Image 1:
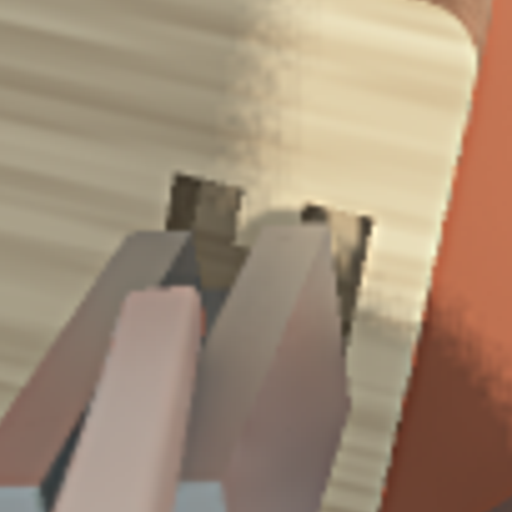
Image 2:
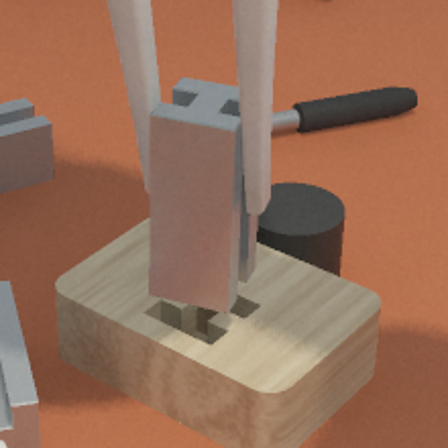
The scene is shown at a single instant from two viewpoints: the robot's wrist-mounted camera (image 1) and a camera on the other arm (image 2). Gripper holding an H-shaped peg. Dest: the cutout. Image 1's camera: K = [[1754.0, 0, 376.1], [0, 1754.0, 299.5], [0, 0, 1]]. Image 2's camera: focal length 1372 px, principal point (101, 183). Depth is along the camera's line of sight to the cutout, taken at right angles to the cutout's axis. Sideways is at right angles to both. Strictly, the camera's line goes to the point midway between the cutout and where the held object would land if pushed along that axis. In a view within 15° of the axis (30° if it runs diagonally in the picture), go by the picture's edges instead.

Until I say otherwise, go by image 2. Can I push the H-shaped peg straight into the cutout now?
Not yet. Roll the H-shaped peg 16.8° clockwise, as seen from its tail end. Then guide it straight in.
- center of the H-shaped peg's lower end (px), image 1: (242, 319)
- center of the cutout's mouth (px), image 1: (257, 286)
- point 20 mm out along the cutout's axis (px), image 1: (214, 378)
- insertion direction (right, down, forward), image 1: [0.13, -0.42, 0.90]
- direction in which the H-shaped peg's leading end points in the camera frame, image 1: [0.13, -0.42, 0.90]
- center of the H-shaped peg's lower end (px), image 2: (202, 282)
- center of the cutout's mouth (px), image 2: (202, 309)
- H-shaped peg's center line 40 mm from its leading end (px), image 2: (206, 134)
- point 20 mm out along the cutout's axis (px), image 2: (203, 238)
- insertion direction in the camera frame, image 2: [0.02, 0.86, 0.51]
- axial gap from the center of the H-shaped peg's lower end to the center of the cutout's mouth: 7.6 mm
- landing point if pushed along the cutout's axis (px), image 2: (202, 309)
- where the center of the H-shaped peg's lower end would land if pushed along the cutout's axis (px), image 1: (257, 286)
